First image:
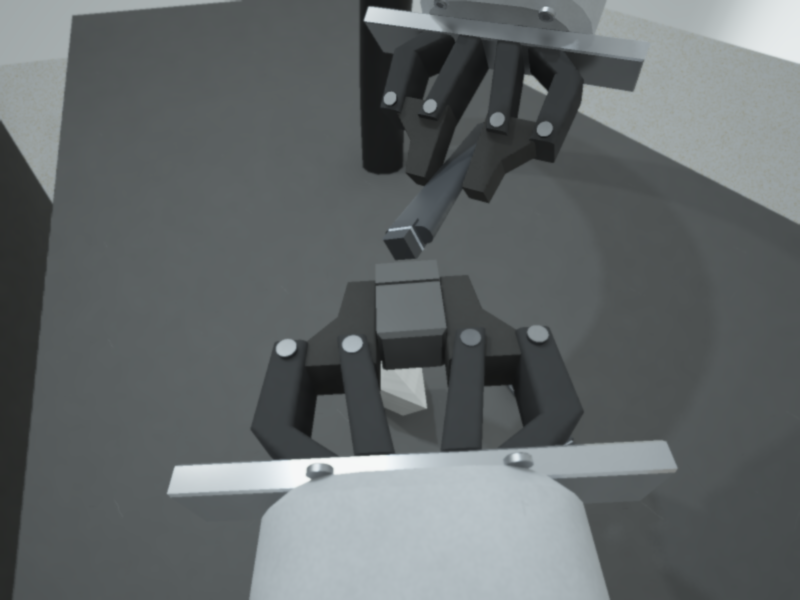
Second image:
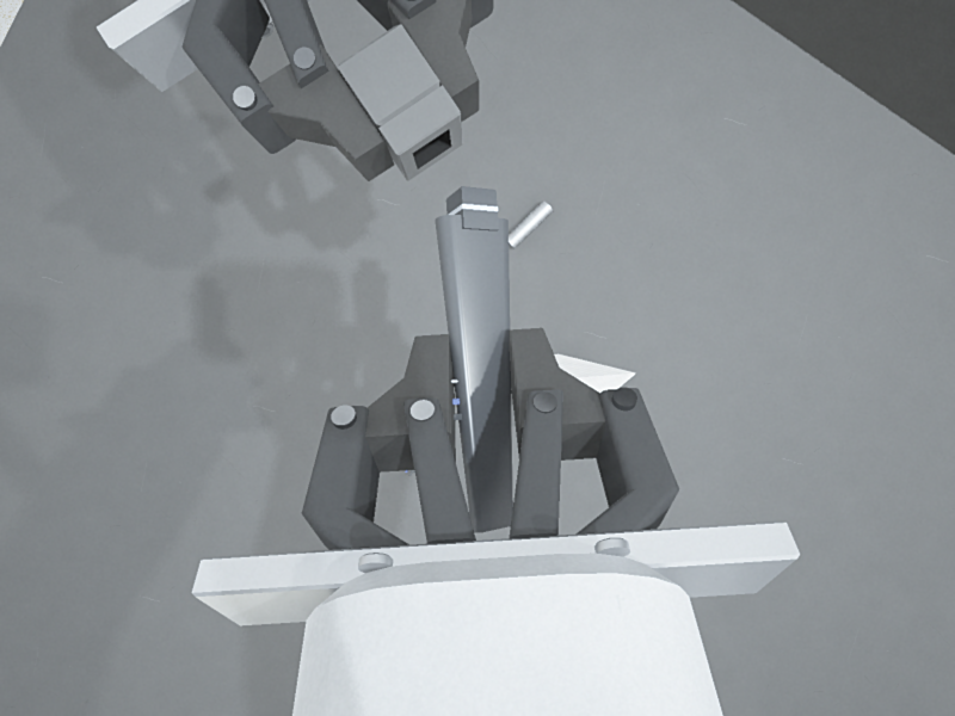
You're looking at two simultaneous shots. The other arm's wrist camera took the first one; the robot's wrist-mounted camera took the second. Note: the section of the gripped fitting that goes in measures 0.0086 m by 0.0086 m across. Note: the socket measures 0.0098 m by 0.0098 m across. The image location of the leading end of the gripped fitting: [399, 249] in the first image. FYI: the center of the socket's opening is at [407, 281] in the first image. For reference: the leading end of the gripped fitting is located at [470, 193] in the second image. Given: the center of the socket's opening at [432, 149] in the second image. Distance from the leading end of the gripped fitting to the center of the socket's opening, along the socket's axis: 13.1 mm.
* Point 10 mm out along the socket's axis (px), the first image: [404, 256]
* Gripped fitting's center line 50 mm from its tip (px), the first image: [462, 160]
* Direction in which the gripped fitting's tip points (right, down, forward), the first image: [-0.46, 0.70, -0.55]
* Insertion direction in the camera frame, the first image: [0.05, 0.77, -0.64]
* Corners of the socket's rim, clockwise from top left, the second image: [412, 153], [449, 128], [451, 146], [417, 169]
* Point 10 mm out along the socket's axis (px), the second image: [457, 186]
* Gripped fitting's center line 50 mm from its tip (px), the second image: [485, 414]
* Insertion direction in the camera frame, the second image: [-0.56, -0.83, 0.01]
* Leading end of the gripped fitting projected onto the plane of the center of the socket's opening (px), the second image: [438, 146]
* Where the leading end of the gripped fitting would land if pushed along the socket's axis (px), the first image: [401, 281]

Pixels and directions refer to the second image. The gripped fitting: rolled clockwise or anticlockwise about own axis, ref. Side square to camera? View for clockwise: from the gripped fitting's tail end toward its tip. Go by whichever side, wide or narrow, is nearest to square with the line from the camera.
Clockwise

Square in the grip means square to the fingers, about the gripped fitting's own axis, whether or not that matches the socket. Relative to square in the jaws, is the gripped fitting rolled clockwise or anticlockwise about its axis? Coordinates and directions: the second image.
Clockwise

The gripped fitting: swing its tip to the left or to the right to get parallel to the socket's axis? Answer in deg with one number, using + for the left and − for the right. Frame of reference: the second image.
+29.7

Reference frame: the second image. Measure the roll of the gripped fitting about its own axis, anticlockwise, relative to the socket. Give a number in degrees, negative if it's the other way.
-26.9

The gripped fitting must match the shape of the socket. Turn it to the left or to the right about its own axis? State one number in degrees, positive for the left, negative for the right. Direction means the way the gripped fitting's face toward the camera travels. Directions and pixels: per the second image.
+26.9

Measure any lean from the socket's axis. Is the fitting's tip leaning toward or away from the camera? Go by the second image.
It's leaning away from the camera.

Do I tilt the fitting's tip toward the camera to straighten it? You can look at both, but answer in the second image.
Yes.
